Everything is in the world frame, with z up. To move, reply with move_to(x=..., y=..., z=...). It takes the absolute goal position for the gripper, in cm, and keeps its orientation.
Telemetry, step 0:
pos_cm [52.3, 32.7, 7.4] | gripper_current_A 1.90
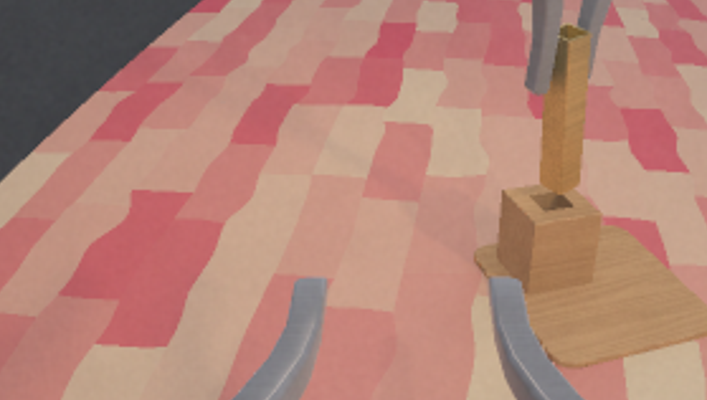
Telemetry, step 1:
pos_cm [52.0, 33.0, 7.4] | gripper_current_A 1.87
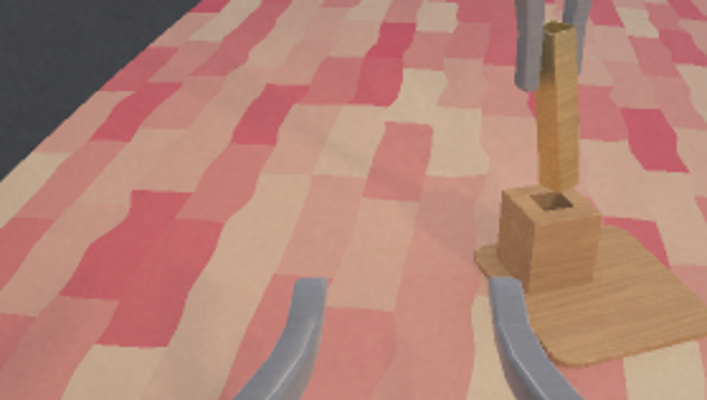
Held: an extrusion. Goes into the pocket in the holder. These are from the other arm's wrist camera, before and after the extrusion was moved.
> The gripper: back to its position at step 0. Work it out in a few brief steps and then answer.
Now at [52.0, 33.0, 7.4]
Move by [0.3, -0.3, 0.0]
x: 52.0 + 0.3 = 52.3
y: 33.0 - 0.3 = 32.7
z: 7.4 + 0.0 = 7.4
Answer: move_to(x=52.3, y=32.7, z=7.4)
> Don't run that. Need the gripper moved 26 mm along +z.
move_to(x=52.0, y=33.0, z=10.0)
